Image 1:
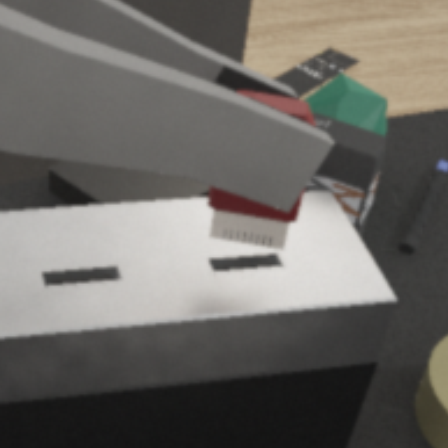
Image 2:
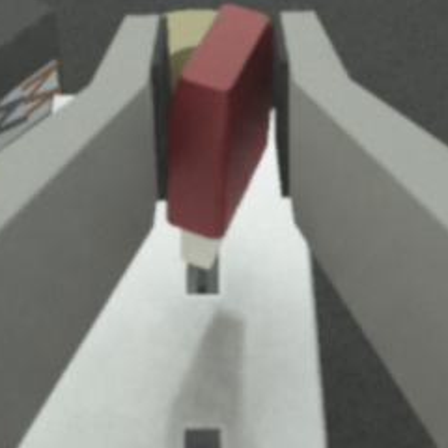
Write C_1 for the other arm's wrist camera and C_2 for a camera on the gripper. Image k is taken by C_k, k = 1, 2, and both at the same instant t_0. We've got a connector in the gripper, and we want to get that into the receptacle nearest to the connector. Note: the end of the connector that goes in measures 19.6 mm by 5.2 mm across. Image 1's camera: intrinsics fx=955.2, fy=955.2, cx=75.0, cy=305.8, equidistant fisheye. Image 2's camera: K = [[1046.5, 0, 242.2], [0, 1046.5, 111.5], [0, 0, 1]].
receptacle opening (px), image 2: (202, 246)
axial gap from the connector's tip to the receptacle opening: 9.9 mm
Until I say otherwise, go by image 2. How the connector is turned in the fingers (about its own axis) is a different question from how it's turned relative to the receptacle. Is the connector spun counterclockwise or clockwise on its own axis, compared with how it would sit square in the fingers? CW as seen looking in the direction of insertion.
clockwise
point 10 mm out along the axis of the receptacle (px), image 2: (204, 212)
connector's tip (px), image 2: (216, 221)
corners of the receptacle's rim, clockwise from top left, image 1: (207, 258), (277, 253), (284, 266), (212, 272)
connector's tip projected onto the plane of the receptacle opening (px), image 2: (214, 255)
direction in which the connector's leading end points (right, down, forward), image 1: [-0.04, 0.74, 0.67]
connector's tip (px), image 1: (247, 238)
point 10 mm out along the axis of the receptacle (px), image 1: (251, 233)
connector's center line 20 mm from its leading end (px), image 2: (220, 142)
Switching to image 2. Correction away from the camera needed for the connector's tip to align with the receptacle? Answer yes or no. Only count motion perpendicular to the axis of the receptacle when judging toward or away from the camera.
yes
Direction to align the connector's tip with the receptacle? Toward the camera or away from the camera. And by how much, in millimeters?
1.8 mm away
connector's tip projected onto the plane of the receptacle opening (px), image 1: (241, 268)
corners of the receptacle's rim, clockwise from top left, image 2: (187, 201), (218, 202), (219, 295), (185, 294)
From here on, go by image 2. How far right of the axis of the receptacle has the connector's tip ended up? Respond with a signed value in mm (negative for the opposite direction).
2.2
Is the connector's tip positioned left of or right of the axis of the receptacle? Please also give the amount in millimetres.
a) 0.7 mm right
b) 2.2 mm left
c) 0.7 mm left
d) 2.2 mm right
d
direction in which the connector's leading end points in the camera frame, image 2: [-0.05, 0.69, 0.73]
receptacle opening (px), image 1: (245, 262)
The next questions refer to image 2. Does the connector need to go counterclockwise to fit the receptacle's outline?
Yes
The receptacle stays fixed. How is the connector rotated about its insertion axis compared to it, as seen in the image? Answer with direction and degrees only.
clockwise 22 degrees
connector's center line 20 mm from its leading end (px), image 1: (258, 174)
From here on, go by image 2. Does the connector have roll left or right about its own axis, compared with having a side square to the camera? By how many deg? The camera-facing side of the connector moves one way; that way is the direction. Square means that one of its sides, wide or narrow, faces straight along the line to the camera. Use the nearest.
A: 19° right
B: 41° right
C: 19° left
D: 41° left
C
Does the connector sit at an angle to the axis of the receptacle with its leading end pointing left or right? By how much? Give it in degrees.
0°
